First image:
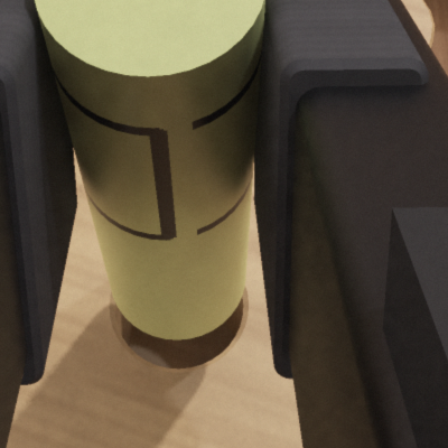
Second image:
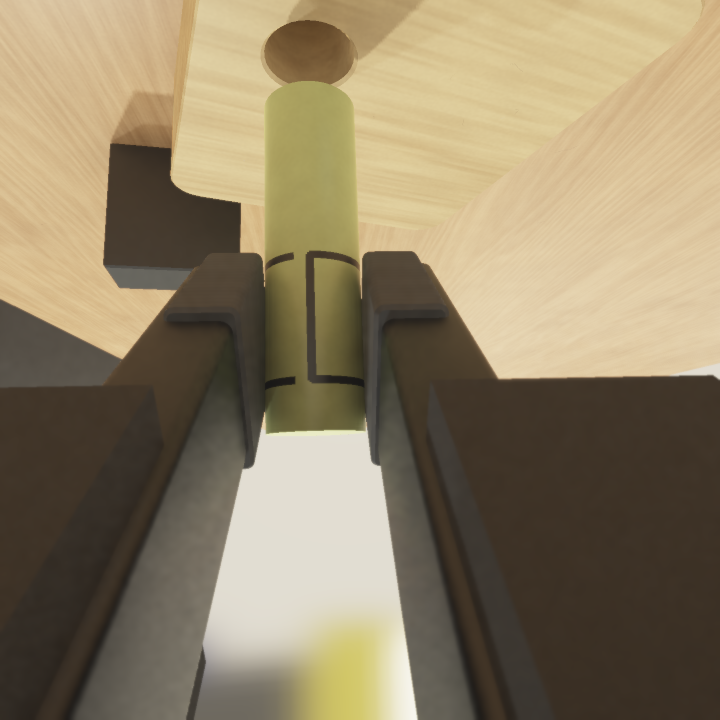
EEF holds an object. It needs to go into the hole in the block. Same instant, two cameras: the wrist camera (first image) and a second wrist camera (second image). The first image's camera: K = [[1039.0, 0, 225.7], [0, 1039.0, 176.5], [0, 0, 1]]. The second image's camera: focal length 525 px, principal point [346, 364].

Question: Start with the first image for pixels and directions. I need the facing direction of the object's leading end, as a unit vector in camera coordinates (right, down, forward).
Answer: [-0.01, 0.44, 0.90]
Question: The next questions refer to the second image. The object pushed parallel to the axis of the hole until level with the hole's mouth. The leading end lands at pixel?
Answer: [308, 59]
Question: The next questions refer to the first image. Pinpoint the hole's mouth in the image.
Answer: [179, 304]
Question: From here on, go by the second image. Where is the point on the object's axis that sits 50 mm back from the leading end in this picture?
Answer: [315, 410]
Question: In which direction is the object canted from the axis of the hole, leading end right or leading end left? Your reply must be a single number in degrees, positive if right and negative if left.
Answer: 0
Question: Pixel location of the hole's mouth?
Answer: [309, 59]
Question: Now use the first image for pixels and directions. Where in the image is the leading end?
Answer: [177, 274]
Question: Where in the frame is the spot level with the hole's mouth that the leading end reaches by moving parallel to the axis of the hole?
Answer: [180, 304]
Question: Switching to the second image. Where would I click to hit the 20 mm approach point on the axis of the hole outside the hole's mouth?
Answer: [311, 167]
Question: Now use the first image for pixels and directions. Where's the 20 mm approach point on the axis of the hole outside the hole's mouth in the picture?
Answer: [173, 238]
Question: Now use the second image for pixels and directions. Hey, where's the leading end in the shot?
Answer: [309, 112]
